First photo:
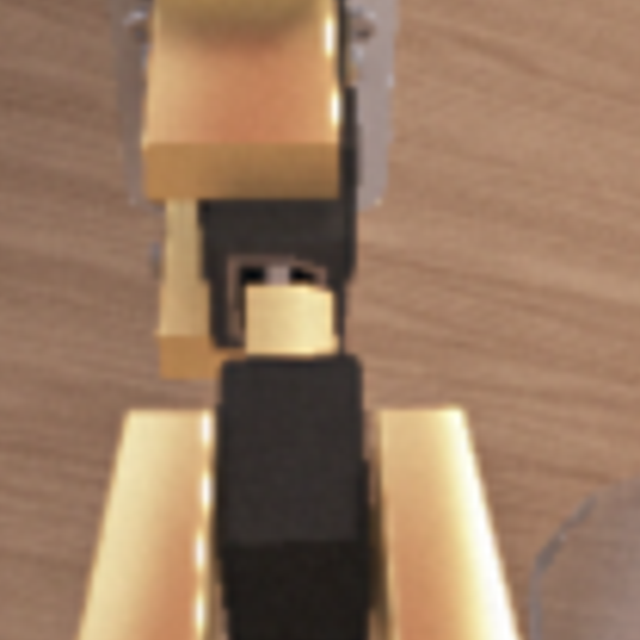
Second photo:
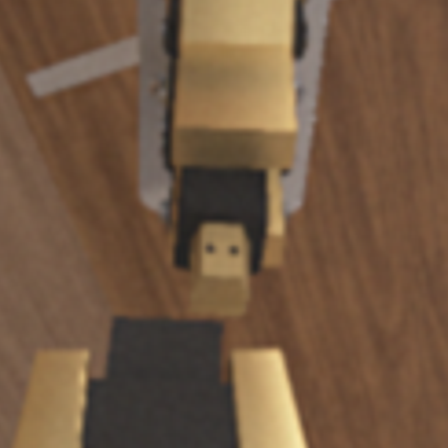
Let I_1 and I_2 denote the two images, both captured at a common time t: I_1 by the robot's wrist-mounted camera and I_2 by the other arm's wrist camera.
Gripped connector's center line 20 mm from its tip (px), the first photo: [293, 480]
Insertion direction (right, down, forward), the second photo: [-0.06, 0.71, -0.70]
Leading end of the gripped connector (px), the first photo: [291, 319]
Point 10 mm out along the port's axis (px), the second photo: [171, 306]
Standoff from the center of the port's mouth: 11.1 mm

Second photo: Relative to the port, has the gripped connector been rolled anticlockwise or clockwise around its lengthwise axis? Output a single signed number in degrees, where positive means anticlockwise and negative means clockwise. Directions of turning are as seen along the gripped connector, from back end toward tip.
3

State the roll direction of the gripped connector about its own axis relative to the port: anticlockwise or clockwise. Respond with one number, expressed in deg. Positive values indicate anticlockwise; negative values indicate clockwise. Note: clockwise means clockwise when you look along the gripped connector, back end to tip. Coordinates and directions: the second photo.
3
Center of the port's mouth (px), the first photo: [277, 298]
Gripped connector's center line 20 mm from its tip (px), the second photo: [220, 212]
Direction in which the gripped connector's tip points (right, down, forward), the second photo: [-0.06, 0.71, -0.70]

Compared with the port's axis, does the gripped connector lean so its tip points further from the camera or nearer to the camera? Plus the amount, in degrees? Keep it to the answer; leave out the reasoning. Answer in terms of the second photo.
0°
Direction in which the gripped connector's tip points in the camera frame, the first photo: [0.00, -0.70, 0.72]
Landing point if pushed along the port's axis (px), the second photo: [217, 350]
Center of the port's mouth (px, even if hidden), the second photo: [167, 354]
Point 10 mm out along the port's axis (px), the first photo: [278, 367]

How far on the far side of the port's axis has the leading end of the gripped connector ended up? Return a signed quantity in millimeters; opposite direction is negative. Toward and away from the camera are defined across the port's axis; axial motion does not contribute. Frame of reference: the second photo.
-1.3

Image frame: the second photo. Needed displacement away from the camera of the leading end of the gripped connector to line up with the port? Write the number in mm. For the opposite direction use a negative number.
1.3
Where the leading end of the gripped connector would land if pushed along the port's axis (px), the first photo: [290, 243]
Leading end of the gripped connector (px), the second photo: [218, 295]
